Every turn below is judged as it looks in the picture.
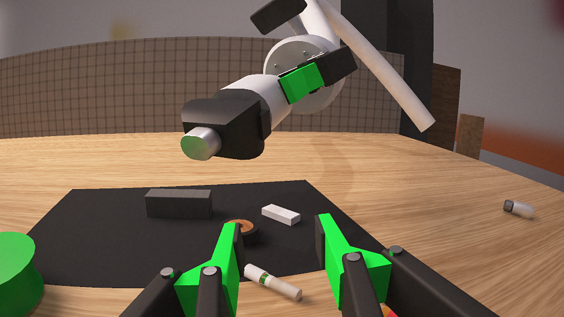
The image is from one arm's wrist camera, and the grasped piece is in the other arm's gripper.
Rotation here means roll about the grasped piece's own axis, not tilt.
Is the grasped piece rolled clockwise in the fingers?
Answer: yes
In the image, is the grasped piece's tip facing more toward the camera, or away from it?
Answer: toward
